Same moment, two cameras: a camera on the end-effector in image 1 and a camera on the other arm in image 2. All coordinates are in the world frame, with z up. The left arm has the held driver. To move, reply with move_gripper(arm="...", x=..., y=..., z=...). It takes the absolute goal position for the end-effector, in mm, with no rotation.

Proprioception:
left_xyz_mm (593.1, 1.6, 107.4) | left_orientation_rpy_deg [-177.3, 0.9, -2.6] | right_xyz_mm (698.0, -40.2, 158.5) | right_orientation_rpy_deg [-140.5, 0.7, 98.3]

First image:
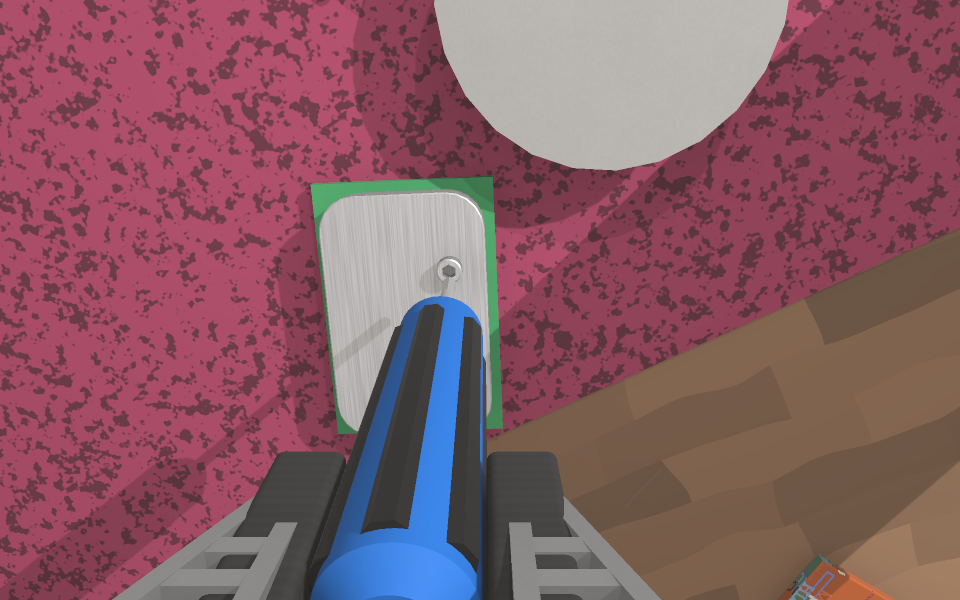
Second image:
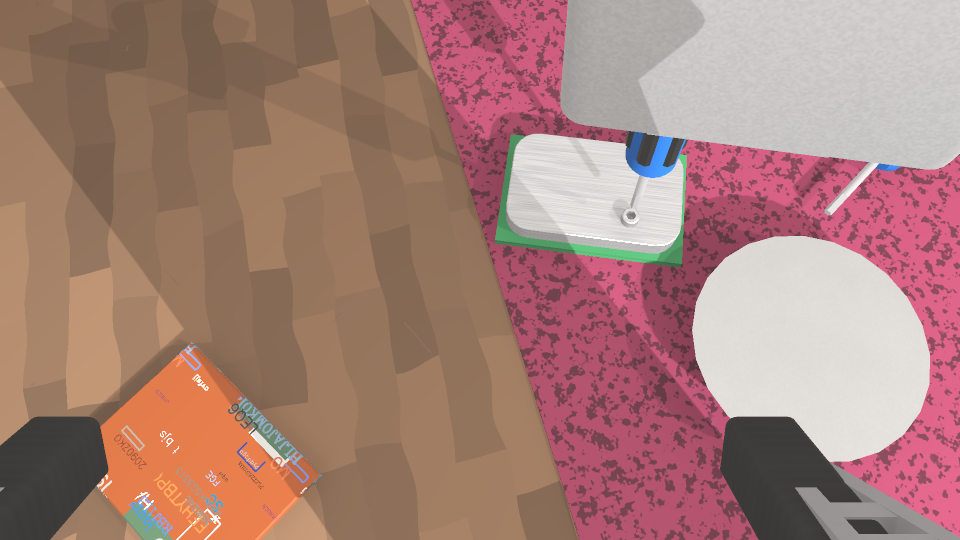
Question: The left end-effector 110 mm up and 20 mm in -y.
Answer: move_gripper(arm="left", x=593.1, y=-18.4, z=217.4)
